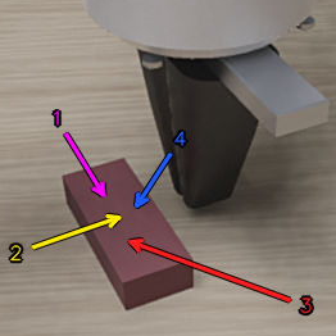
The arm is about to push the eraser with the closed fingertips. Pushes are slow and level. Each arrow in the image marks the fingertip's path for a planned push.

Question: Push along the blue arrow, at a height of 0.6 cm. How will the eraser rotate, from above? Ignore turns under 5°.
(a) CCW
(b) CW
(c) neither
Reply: a
